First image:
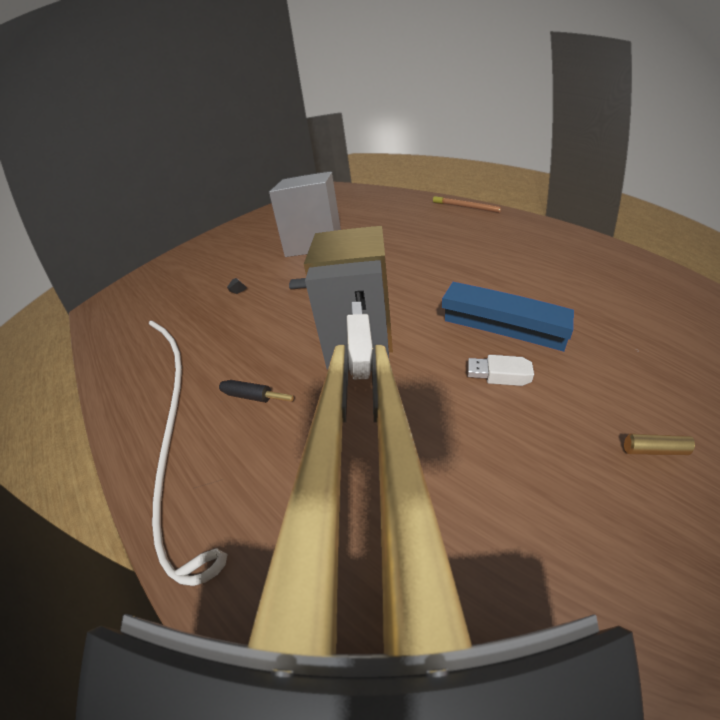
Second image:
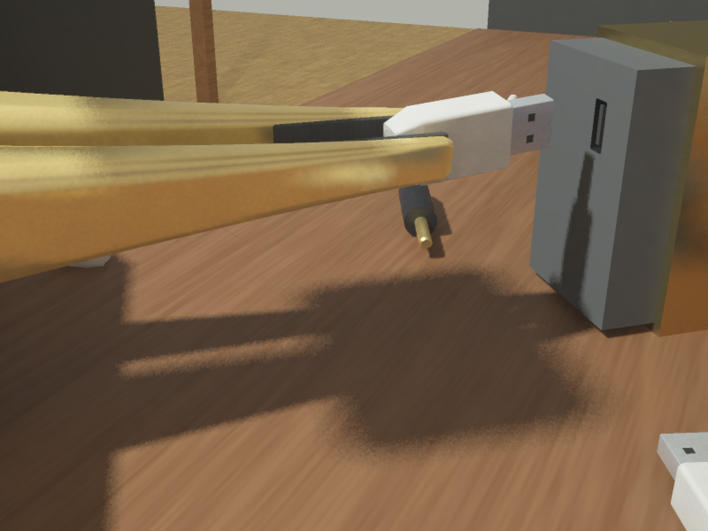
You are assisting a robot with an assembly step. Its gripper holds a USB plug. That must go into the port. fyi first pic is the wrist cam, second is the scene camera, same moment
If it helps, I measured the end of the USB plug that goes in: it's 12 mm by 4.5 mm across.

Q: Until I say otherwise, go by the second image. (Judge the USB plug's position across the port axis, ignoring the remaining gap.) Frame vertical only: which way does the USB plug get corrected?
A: Toward the bottom
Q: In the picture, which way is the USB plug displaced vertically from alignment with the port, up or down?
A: Up
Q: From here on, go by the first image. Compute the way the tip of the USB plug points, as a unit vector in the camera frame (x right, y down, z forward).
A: [-0.06, -0.72, 0.69]
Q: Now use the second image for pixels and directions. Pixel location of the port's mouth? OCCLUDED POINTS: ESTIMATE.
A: (598, 126)
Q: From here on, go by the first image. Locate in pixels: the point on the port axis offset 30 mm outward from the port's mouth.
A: (359, 335)
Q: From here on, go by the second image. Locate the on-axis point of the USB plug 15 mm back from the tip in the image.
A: (489, 131)
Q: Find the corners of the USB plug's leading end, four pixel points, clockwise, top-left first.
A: (544, 93), (554, 99), (550, 147), (540, 140)
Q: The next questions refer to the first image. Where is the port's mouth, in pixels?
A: (360, 300)
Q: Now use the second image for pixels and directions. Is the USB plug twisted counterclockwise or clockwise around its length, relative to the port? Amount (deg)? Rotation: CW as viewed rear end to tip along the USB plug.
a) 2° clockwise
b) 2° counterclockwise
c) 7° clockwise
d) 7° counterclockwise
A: c
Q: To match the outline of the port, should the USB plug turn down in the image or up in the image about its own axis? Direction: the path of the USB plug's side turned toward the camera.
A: Up
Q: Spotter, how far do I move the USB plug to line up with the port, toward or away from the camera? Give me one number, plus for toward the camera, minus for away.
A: +1.0 mm
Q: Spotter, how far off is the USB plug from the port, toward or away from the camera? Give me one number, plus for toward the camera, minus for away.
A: -1.0 mm
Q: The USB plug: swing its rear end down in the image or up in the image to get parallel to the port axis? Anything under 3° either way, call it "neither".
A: Up
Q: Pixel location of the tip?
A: (547, 120)
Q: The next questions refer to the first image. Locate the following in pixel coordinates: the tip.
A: (356, 311)
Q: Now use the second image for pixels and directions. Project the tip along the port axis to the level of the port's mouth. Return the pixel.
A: (595, 116)
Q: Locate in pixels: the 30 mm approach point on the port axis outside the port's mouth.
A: (481, 135)
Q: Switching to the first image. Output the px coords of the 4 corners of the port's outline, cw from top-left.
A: (354, 291), (363, 290), (366, 309), (357, 310)
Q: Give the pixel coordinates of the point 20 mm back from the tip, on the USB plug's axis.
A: (358, 338)
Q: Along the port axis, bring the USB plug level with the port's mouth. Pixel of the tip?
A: (357, 297)
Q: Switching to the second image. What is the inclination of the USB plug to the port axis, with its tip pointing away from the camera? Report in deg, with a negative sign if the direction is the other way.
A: +3
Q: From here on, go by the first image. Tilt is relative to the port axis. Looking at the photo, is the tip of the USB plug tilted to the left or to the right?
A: To the left.
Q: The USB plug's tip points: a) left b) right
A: a
